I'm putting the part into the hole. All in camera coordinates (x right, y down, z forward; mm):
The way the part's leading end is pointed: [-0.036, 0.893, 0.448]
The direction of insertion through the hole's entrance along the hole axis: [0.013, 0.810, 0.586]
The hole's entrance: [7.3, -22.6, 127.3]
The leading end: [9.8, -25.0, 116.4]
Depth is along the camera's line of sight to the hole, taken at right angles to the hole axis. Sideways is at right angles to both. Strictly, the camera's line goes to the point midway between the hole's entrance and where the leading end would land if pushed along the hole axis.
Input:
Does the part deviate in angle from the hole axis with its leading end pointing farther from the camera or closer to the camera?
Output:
Closer
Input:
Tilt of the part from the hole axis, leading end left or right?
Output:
Left
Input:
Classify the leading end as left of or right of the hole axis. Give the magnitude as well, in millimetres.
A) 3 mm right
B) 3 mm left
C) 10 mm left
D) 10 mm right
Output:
A
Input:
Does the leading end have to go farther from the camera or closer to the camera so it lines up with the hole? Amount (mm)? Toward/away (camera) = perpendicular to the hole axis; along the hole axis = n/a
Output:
Farther, 7 mm
